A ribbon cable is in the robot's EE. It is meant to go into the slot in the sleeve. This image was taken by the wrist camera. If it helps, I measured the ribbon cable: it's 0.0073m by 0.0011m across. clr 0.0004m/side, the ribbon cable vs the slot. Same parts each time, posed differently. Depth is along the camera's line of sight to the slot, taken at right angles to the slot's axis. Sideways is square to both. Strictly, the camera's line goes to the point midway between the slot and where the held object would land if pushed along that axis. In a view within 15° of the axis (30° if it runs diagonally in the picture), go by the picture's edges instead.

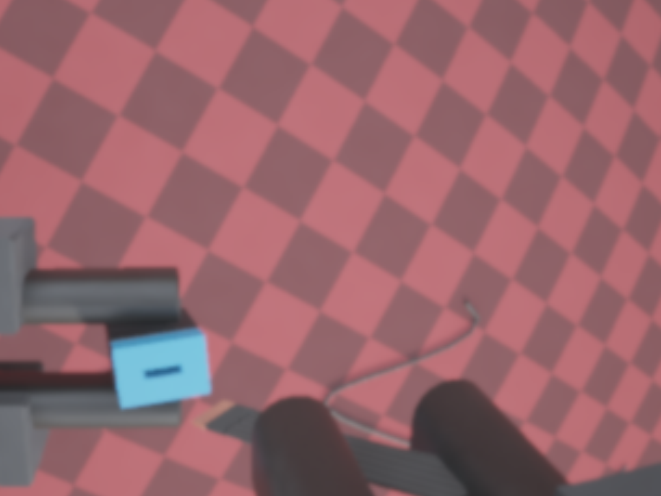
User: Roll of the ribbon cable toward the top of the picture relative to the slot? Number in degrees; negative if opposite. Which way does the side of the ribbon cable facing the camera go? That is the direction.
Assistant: -15
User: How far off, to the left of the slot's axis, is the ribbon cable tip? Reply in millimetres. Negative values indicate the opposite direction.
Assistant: -4
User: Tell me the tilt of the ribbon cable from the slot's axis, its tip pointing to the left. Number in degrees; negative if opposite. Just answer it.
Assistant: 22
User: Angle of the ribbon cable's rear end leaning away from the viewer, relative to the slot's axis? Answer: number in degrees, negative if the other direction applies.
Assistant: -2
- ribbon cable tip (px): (209, 412)
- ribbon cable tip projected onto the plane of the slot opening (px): (179, 360)
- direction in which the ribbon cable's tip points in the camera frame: [-0.49, 0.06, 0.87]

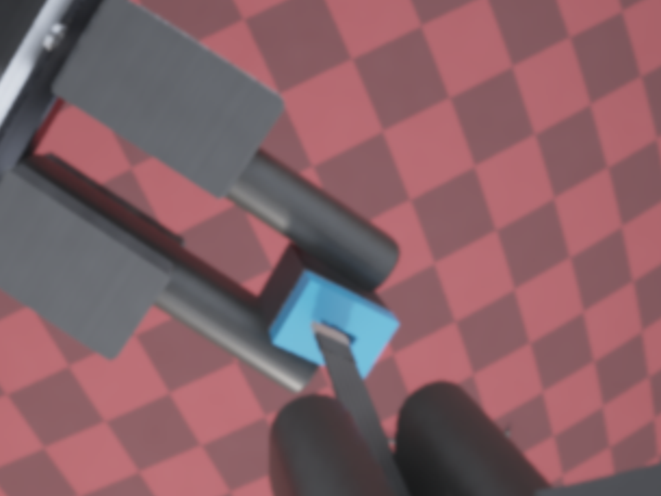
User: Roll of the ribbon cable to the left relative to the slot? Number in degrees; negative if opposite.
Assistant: 0
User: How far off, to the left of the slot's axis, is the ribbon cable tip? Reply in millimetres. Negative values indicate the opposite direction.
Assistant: 1
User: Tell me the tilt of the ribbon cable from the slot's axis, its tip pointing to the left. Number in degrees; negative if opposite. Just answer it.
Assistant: -3
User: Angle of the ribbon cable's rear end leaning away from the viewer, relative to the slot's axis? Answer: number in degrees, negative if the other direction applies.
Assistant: 2
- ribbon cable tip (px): (327, 330)
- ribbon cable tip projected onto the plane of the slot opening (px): (327, 329)
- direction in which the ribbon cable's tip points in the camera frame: [0.00, -0.33, 0.94]

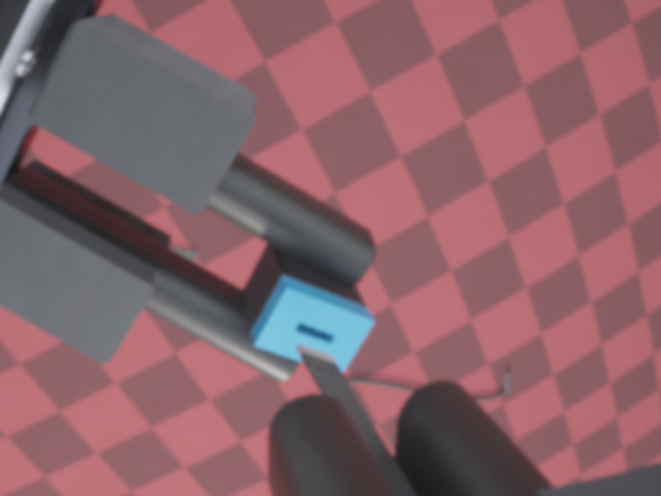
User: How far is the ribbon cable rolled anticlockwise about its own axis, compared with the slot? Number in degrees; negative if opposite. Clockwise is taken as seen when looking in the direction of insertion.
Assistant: 0
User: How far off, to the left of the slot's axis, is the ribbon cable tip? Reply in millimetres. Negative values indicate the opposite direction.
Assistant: 1
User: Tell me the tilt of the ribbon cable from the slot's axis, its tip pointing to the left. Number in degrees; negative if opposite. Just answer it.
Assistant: 5
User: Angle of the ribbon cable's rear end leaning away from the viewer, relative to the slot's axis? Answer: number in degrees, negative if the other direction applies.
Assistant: -9
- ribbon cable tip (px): (313, 351)
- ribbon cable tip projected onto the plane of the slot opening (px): (306, 330)
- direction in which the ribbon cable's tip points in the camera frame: [-0.05, -0.22, 0.98]

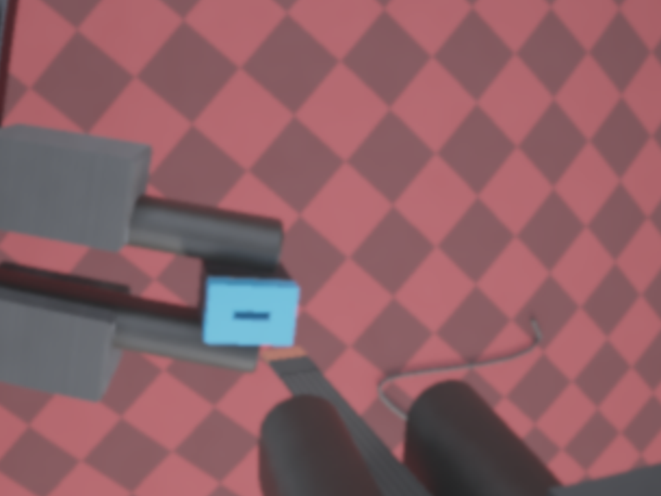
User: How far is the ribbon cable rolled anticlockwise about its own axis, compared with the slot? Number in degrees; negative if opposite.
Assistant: 6
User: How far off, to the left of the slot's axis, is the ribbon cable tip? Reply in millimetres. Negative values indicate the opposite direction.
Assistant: -2
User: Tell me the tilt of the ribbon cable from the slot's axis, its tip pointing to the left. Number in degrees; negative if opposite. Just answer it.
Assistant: 7
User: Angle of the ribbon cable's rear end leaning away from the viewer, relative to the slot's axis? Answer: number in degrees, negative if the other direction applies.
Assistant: 4
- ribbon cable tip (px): (281, 351)
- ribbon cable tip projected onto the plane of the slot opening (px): (256, 299)
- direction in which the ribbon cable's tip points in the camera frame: [-0.19, -0.23, 0.96]

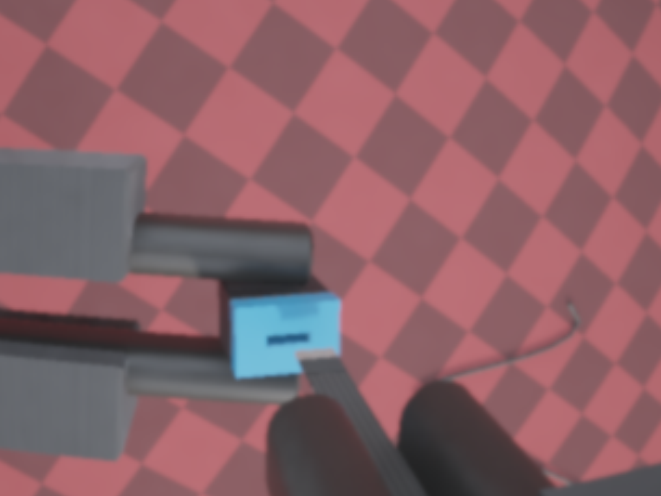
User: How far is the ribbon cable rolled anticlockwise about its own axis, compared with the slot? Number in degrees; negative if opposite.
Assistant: 0
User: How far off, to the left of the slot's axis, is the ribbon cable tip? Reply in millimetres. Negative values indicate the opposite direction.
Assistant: -4
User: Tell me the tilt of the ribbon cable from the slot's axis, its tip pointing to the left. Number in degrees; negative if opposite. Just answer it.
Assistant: -2
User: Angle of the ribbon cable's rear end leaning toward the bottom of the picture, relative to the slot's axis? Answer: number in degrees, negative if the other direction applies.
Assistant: 3
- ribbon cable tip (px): (314, 351)
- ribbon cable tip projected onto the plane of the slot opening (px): (310, 346)
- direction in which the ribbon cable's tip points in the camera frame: [-0.05, -0.22, 0.98]

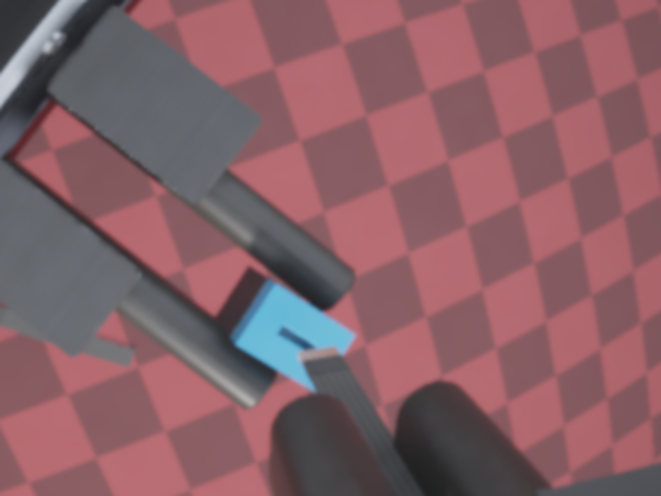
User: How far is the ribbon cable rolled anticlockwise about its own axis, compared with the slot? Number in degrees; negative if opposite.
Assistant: 41
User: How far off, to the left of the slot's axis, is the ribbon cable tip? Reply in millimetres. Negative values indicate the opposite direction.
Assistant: -2
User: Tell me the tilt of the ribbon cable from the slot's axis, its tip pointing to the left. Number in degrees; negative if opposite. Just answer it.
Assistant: -4
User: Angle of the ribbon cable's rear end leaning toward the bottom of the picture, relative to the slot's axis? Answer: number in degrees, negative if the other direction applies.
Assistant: 7
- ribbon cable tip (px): (316, 351)
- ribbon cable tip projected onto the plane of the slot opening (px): (306, 342)
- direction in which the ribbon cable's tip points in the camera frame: [-0.05, -0.22, 0.98]

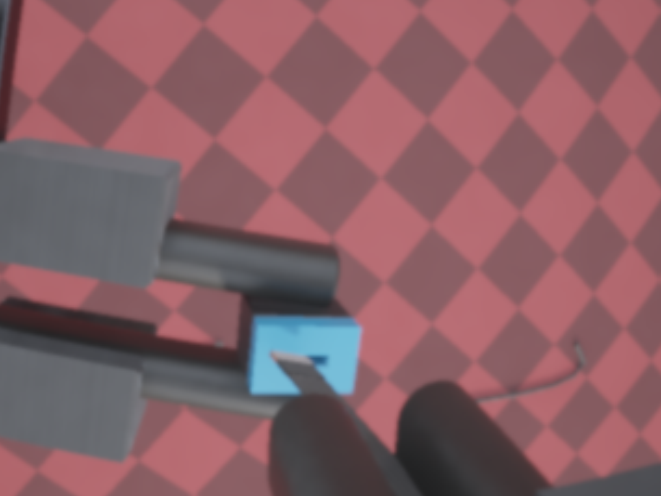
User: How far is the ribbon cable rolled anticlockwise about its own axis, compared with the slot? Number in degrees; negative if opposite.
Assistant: -12
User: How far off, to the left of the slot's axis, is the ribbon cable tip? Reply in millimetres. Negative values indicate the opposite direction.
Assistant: 3
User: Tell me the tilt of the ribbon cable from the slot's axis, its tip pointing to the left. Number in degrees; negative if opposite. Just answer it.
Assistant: 6
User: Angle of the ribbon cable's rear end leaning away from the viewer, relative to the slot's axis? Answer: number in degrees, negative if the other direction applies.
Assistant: 5
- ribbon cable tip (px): (287, 355)
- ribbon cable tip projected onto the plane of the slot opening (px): (285, 351)
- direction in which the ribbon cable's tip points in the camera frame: [-0.18, -0.20, 0.96]

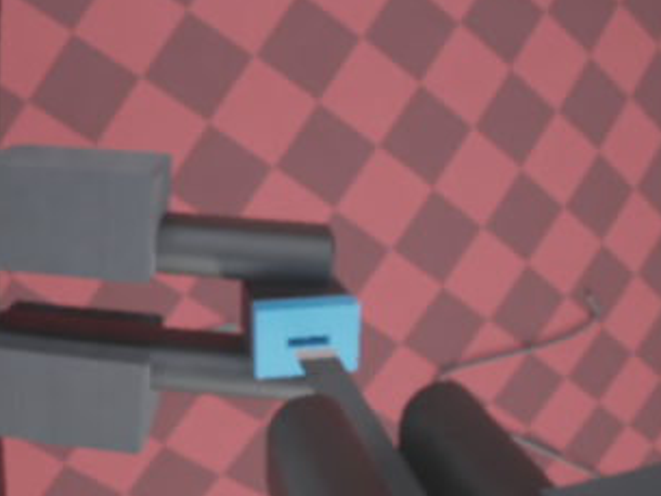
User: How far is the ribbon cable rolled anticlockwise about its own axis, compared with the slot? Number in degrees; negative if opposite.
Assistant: 0
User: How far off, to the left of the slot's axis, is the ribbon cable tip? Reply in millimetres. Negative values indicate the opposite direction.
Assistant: 0
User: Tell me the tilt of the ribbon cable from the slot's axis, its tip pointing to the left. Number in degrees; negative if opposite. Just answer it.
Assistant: 0
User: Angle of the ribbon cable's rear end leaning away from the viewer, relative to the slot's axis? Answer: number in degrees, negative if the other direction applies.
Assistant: 0
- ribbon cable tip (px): (314, 351)
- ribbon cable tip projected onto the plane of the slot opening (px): (308, 341)
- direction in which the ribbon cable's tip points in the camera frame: [-0.05, -0.22, 0.98]
